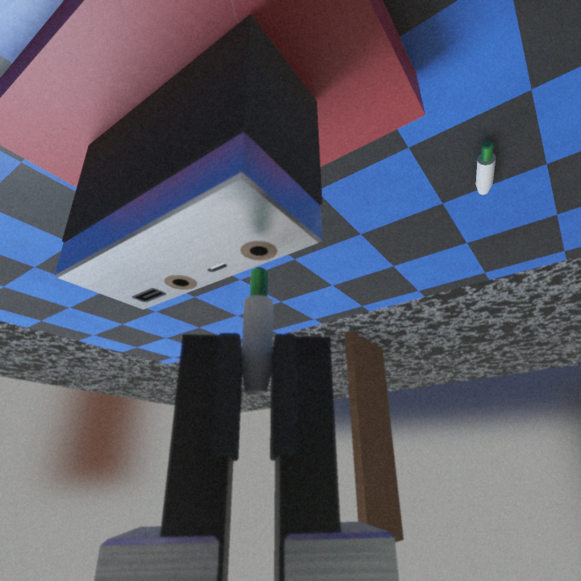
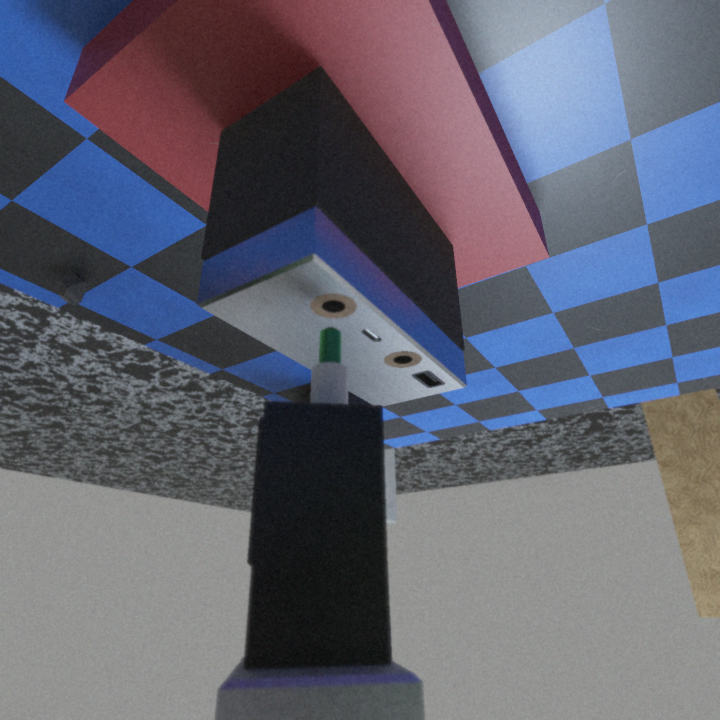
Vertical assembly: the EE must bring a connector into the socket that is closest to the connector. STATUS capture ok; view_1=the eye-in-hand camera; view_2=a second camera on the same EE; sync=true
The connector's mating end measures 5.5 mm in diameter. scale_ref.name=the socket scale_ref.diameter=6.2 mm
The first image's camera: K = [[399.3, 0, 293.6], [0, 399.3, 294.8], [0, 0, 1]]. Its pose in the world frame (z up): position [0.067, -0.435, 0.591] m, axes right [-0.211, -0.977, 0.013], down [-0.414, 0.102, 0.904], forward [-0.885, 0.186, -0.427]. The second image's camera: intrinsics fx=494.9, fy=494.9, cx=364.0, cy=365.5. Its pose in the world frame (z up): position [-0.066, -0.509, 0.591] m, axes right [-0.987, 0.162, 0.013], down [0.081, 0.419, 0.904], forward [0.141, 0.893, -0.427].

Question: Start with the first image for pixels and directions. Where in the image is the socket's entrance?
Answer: (258, 250)

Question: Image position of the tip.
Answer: (259, 270)

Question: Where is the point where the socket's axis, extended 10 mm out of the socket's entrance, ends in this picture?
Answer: (258, 277)

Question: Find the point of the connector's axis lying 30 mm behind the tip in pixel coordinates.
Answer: (256, 361)

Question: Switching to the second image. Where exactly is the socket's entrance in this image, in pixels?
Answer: (333, 306)

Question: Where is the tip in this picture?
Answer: (330, 330)

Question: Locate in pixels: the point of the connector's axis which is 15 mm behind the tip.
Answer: (329, 385)

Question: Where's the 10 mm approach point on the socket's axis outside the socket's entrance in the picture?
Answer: (333, 340)

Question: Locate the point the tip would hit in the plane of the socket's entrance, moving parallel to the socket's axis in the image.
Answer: (331, 305)

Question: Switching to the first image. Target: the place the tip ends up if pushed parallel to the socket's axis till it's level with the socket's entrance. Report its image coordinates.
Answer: (259, 249)
